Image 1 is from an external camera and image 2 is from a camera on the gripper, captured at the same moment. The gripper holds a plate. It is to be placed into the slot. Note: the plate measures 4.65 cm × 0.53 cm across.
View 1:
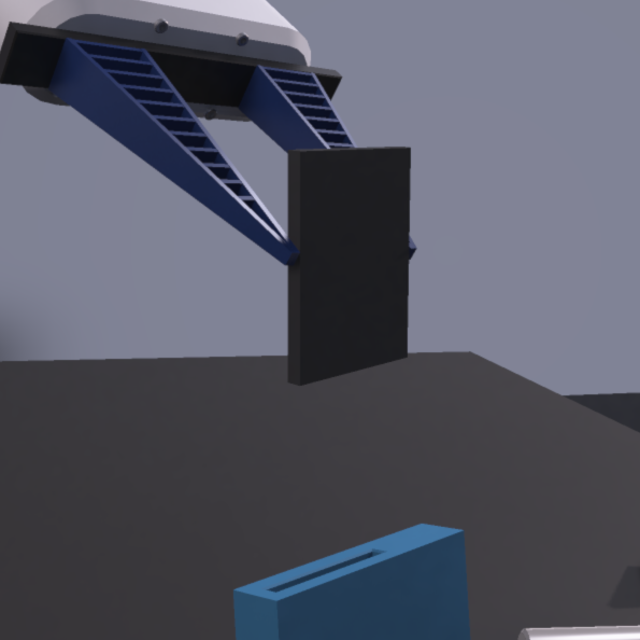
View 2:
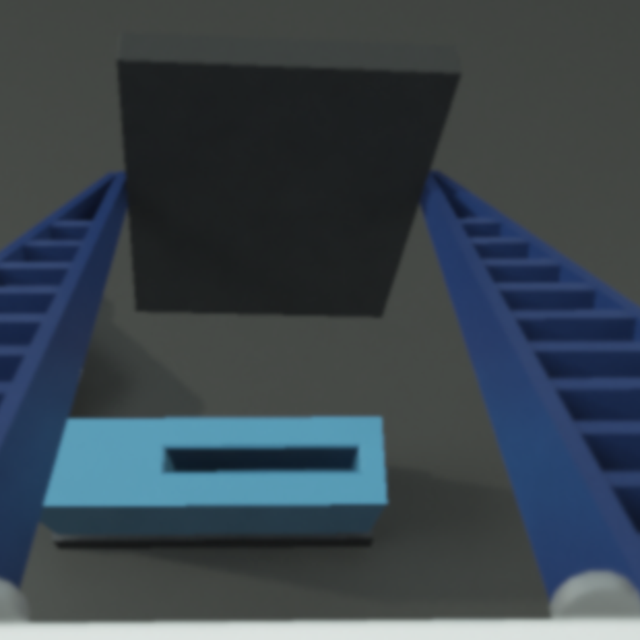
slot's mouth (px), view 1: [327, 569]
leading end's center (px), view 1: [350, 369]
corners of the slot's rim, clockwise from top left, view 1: [264, 588], [372, 549], [384, 551], [276, 591]
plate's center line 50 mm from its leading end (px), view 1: [352, 208]
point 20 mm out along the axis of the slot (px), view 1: [323, 506]
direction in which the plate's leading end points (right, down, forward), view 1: [-0.02, 0.99, 0.15]
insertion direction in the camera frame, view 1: [0.06, 1.00, -0.01]
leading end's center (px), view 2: [259, 303]
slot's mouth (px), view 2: [262, 459]
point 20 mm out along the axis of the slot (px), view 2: [261, 440]
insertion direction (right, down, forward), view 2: [0.00, 0.49, 0.87]
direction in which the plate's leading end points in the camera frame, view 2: [-0.07, 0.63, 0.78]
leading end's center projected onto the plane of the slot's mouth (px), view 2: [262, 392]
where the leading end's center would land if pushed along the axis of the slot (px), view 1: [362, 576]

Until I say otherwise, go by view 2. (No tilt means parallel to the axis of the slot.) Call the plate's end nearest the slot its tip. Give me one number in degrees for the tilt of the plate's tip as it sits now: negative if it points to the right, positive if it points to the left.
+4°

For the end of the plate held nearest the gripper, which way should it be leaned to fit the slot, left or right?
left

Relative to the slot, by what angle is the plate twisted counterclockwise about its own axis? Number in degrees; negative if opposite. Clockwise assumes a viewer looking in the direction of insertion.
0

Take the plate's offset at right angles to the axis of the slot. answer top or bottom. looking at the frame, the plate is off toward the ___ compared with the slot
top

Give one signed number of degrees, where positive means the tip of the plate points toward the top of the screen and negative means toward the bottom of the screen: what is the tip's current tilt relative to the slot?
-10

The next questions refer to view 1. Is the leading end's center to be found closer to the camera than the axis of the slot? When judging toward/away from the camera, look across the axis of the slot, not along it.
yes
